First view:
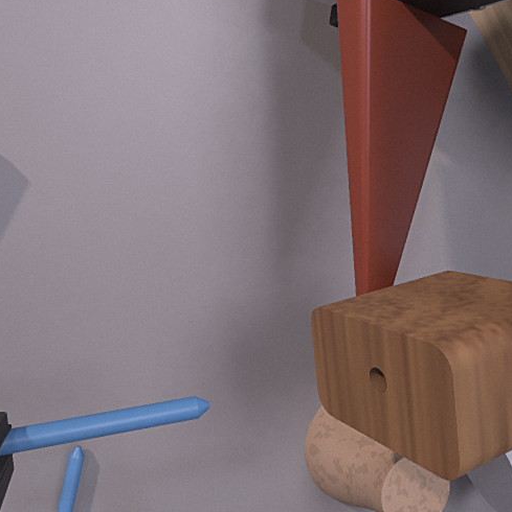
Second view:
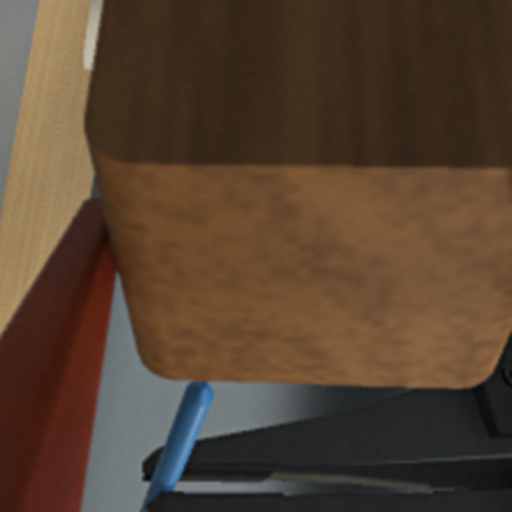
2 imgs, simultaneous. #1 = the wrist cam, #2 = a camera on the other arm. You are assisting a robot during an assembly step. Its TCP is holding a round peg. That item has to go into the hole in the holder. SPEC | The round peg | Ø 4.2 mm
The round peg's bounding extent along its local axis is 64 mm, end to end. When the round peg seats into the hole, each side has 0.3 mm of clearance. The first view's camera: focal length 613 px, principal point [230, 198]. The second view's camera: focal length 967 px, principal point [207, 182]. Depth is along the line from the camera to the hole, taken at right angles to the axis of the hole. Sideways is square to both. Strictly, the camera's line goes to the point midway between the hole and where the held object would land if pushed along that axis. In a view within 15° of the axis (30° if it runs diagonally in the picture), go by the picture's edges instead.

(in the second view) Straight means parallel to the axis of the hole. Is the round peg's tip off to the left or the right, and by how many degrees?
The right, 13°
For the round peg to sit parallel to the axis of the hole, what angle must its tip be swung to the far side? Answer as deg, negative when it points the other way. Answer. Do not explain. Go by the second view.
-2
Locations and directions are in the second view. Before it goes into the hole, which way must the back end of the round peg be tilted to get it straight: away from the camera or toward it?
The back end must be tilted 2° away from the camera.
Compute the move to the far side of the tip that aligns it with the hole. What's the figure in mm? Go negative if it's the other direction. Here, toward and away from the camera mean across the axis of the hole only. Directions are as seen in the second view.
-1.7
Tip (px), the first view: [209, 404]
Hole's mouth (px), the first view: [378, 380]
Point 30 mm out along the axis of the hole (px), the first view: [242, 430]
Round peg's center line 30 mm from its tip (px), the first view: [46, 434]
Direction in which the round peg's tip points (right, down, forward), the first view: [0.96, -0.09, 0.26]
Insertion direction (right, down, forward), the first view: [0.87, -0.15, 0.46]
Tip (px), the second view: [202, 385]
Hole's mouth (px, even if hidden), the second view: [322, 294]
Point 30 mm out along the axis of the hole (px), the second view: [312, 400]
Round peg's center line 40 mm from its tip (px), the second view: [161, 487]
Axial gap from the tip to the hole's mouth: 28.8 mm
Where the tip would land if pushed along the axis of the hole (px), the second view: [189, 282]
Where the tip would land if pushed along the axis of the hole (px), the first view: [329, 364]
